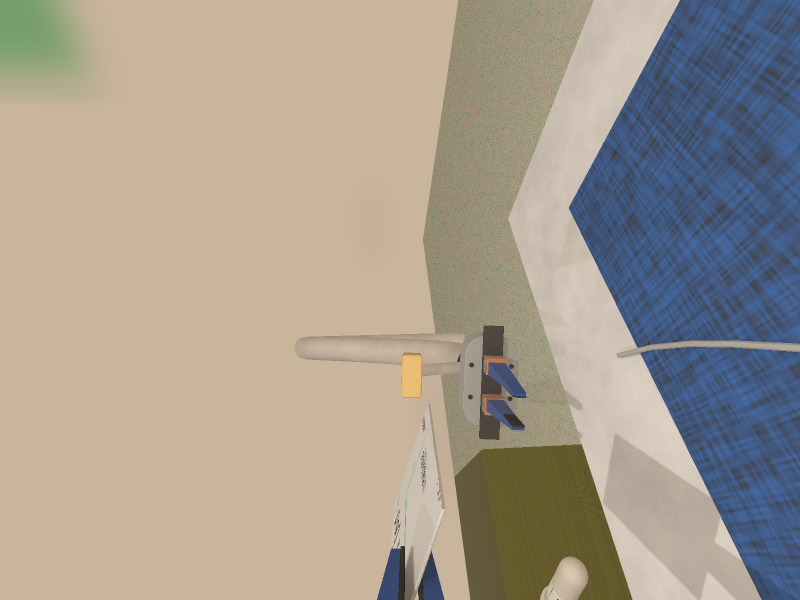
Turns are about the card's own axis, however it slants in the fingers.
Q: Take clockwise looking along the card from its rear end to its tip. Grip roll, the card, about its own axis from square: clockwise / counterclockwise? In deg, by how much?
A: clockwise, 19°

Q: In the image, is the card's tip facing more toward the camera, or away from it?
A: away
